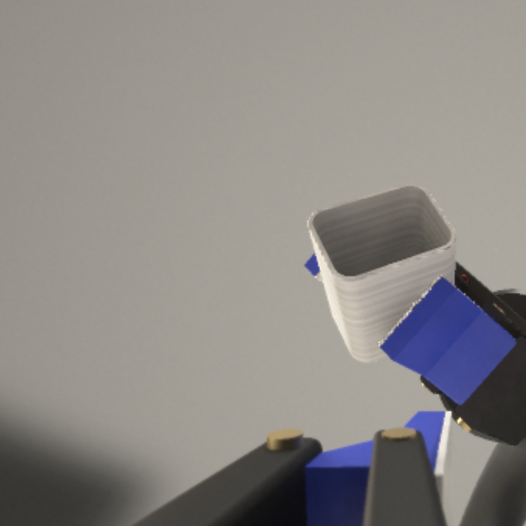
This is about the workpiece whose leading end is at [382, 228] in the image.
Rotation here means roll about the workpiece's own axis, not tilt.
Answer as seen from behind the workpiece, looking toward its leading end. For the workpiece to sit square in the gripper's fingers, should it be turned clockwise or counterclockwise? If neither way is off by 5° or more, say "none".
Clockwise
